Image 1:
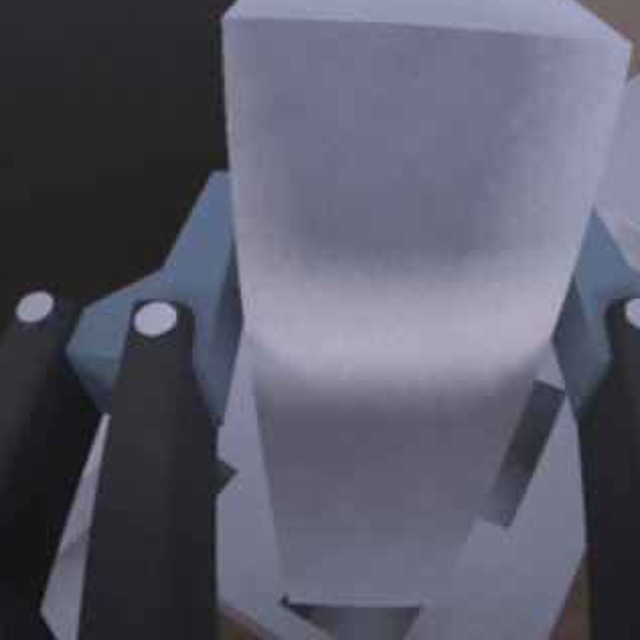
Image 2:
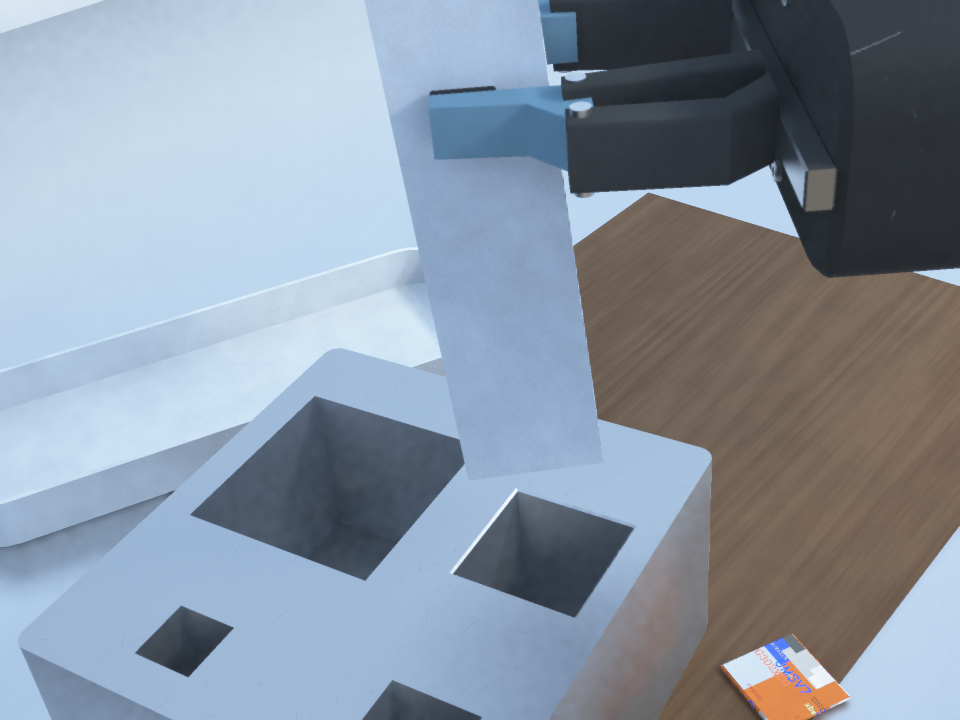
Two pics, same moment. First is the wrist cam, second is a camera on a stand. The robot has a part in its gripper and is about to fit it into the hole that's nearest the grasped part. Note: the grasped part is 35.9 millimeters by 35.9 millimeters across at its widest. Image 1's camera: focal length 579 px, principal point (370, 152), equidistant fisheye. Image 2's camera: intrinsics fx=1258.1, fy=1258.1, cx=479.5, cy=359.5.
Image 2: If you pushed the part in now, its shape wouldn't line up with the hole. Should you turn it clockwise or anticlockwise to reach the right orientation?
Turn it clockwise.
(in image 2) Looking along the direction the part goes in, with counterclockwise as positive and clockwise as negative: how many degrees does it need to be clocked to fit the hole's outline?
-30°
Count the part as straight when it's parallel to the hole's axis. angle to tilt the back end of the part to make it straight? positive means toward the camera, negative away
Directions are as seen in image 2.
+3°
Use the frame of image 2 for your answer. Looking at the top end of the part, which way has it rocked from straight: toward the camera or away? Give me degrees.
Away from the camera, 3°
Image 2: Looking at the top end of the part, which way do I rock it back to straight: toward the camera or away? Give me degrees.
Toward the camera, 3°
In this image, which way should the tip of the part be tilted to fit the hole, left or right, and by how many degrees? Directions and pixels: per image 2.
Left, 5 degrees
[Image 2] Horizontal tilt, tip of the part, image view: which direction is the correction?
Left
